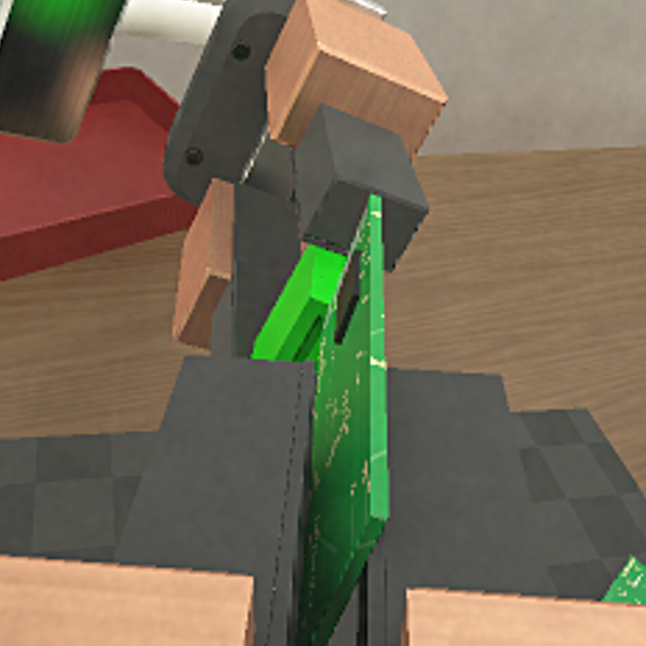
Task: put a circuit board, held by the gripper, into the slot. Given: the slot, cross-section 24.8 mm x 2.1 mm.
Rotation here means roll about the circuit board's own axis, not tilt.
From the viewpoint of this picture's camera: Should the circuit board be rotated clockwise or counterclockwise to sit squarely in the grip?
Counterclockwise

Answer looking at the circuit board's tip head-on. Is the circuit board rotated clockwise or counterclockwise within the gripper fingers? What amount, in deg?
15° counterclockwise

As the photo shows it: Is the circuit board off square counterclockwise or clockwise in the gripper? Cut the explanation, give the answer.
Clockwise

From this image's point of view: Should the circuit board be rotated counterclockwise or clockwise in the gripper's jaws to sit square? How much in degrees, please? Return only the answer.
15° counterclockwise
